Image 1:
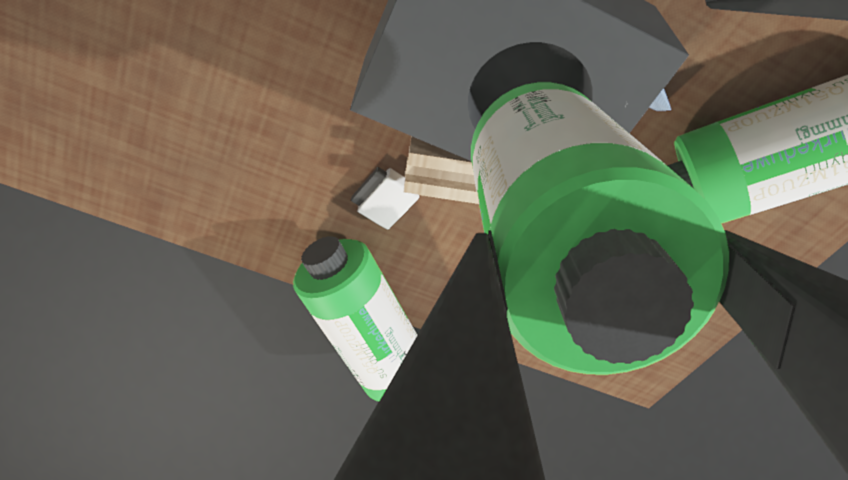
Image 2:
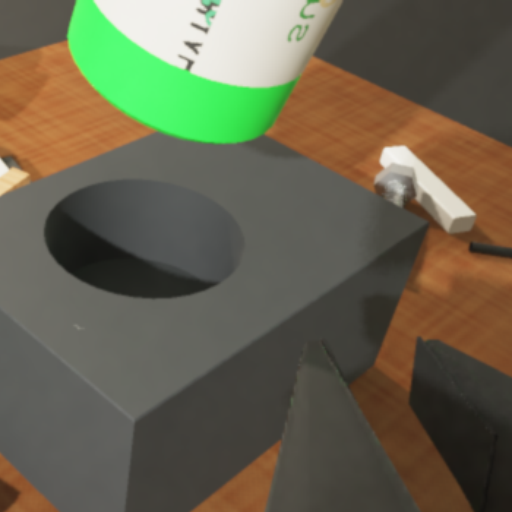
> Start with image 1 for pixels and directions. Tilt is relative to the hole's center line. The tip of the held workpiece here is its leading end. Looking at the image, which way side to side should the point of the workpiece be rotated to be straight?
Right

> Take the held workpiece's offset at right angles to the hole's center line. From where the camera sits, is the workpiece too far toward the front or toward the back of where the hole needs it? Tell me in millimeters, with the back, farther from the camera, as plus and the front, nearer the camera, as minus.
-3.0 mm

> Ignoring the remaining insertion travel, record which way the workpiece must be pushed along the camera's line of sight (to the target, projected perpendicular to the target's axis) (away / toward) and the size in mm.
Away, 3.0 mm

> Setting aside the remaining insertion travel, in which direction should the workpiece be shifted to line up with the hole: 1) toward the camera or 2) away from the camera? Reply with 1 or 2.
2

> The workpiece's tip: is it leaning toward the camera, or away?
away

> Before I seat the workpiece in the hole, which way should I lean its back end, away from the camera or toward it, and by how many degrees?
Away from the camera, by 15 degrees.

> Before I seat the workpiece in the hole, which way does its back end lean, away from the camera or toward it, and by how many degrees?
Toward the camera, by 15 degrees.
